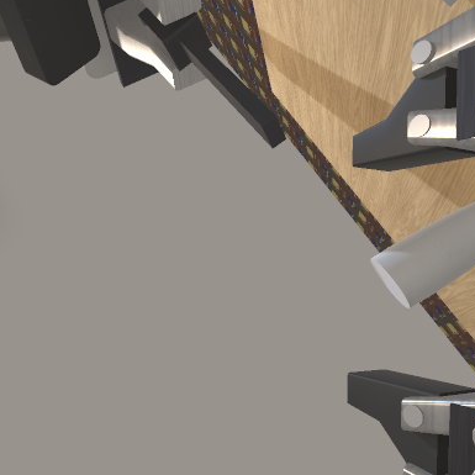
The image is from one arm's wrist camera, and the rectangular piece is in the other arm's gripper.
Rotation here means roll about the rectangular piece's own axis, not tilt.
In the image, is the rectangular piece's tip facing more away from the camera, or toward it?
toward
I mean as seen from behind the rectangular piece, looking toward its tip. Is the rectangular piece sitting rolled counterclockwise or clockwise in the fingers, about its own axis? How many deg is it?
clockwise, 17 degrees
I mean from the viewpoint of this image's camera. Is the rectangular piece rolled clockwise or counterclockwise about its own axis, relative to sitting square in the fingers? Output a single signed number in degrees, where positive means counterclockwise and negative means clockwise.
17
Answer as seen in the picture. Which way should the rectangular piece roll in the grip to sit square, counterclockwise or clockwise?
clockwise
